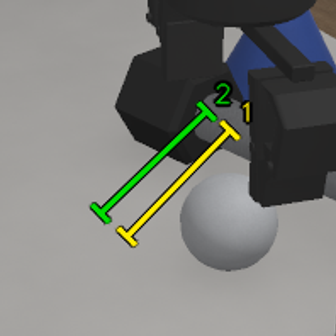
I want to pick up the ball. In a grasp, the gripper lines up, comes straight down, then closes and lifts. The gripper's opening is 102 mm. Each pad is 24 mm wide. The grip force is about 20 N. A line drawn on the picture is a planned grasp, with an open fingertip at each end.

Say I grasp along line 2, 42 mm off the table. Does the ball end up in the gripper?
No
